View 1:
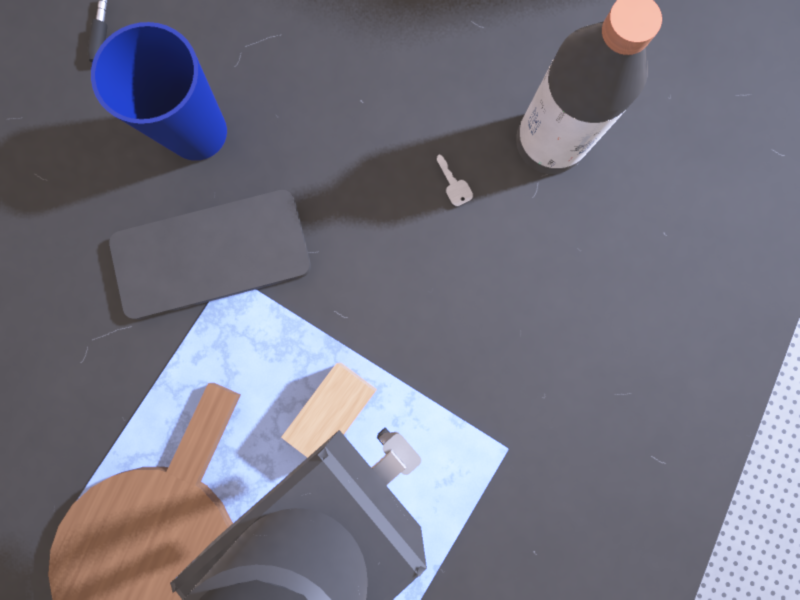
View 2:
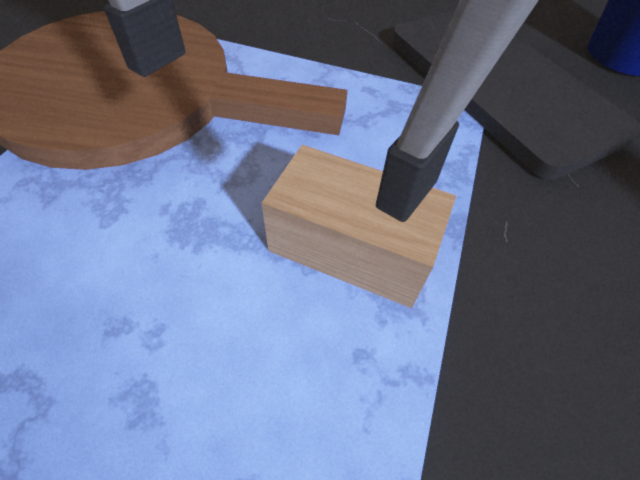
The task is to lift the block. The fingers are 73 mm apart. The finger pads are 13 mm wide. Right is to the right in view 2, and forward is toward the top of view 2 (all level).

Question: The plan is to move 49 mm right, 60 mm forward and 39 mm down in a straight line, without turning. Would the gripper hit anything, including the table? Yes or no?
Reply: No
